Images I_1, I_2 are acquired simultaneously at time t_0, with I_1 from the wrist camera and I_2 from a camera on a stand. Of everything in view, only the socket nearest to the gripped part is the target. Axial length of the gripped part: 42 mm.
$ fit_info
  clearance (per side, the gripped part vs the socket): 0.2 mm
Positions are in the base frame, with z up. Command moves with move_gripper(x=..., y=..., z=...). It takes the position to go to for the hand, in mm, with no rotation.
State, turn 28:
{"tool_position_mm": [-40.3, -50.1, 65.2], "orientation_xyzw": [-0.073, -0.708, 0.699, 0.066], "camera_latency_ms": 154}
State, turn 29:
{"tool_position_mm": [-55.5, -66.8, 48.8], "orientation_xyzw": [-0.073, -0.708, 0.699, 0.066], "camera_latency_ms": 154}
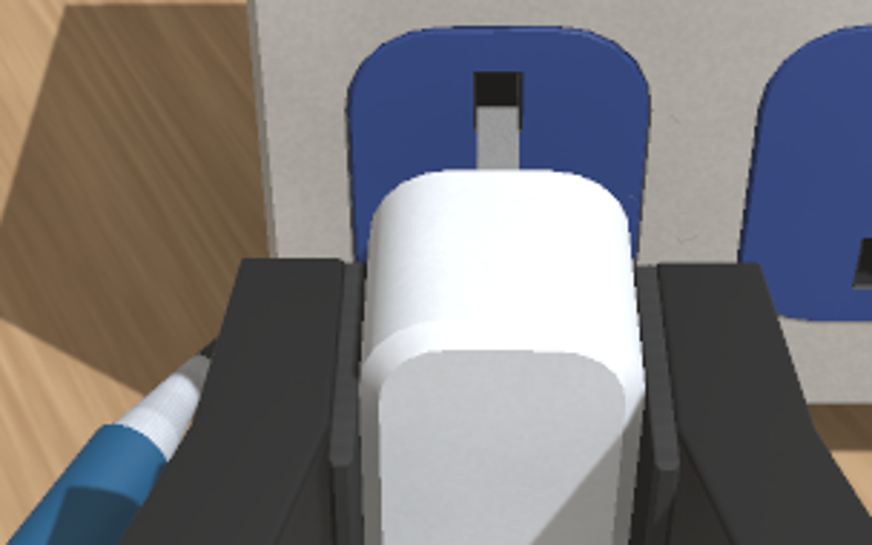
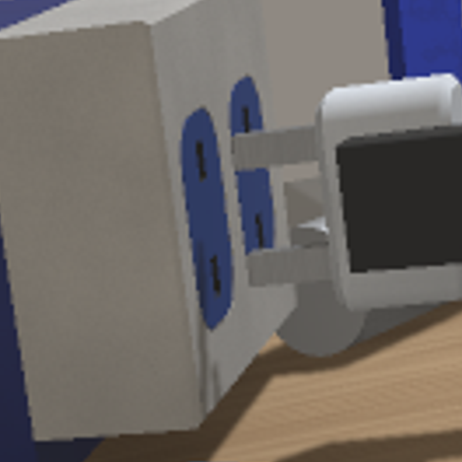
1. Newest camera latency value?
154 ms

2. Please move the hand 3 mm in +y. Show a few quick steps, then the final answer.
Now at [-55.5, -66.8, 48.8]
Move by [0.0, 3.0, 0.0]
x: -55.5 + 0.0 = -55.5
y: -66.8 + 3.0 = -63.8
z: 48.8 + 0.0 = 48.8
Answer: move_gripper(x=-55.5, y=-63.8, z=48.8)
